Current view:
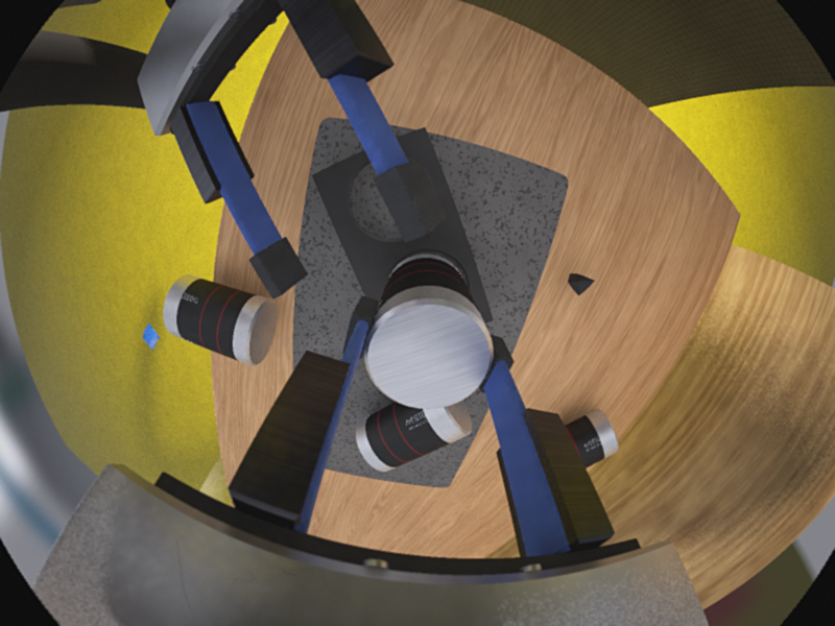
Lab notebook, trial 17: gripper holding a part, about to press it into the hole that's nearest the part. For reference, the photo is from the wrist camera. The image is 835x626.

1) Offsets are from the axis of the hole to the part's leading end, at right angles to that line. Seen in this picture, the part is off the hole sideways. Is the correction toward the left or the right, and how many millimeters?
Toward the right, 2.0 mm
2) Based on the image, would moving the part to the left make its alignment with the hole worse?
Yes
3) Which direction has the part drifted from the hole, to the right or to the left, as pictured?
It has drifted to the left.
